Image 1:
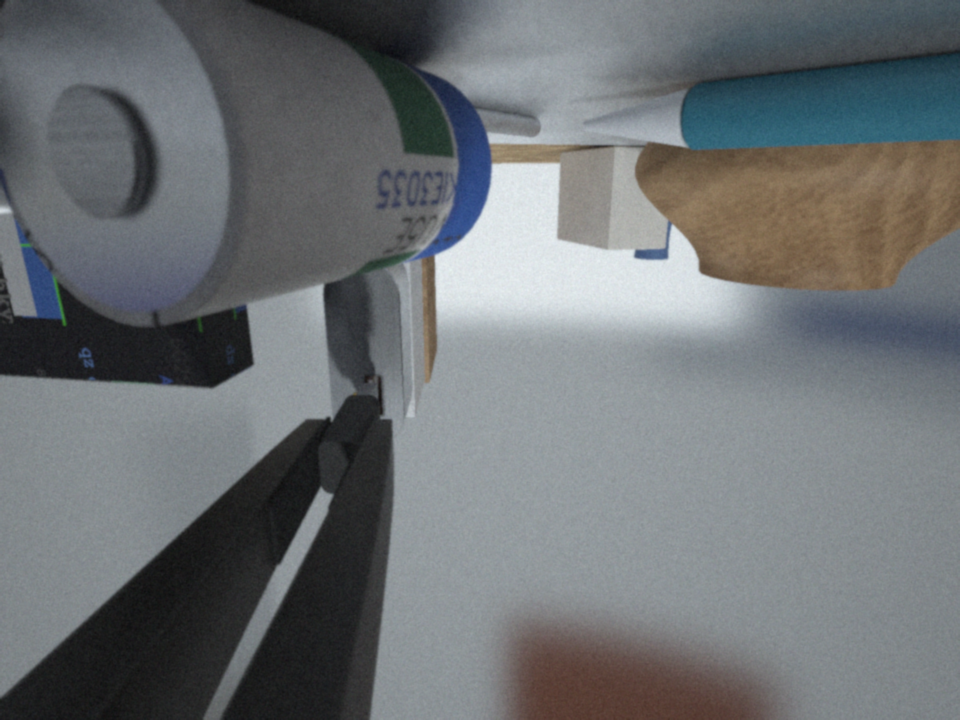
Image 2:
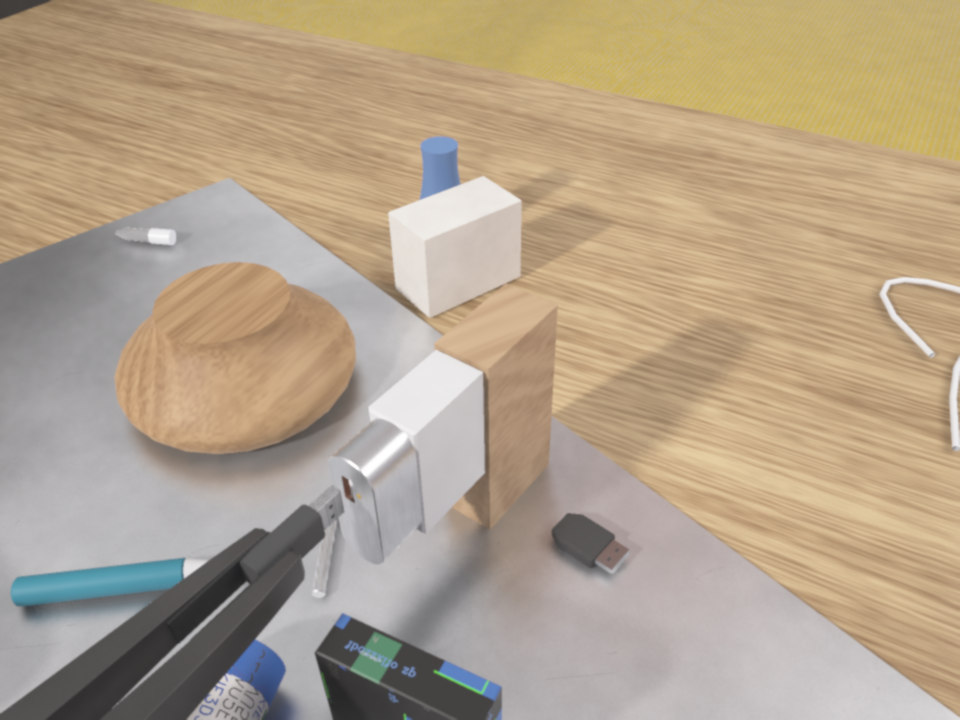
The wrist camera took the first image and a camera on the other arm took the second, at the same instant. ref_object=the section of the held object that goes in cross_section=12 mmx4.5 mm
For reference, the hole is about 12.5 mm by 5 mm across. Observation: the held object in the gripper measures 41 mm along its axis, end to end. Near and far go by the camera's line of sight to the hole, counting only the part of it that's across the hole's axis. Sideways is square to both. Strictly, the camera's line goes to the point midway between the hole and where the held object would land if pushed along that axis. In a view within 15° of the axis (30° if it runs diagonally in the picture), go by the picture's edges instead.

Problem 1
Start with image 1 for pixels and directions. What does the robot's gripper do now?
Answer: It's lined up and straight, so push it straight in.
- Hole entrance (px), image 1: (373, 395)
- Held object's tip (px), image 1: (370, 402)
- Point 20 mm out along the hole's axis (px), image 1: (361, 422)
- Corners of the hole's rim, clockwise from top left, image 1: (364, 376), (381, 376), (383, 415), (366, 415)
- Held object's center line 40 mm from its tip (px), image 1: (340, 466)
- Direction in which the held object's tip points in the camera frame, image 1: [0.00, -0.30, 0.95]
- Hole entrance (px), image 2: (348, 489)
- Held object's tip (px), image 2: (338, 498)
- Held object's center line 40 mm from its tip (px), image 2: (253, 575)
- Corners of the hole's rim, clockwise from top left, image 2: (341, 474), (351, 480), (355, 503), (345, 497)
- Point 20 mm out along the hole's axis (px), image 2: (308, 525)
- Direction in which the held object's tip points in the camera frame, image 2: [0.59, -0.54, 0.60]
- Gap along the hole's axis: 5.1 mm
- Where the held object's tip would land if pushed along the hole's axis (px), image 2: (348, 489)
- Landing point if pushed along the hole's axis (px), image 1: (373, 395)
